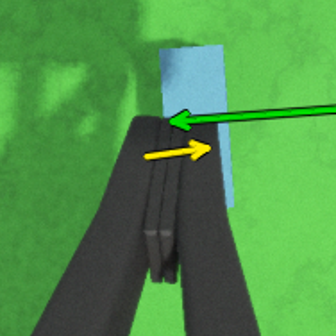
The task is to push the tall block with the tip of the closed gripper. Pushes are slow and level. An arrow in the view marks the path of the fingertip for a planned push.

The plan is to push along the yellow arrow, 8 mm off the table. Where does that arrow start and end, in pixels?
From [146, 156] to [206, 148]

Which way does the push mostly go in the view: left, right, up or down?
right

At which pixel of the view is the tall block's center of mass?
[203, 116]

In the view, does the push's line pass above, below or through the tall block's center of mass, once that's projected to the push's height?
Below it

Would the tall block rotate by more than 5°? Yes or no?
Yes
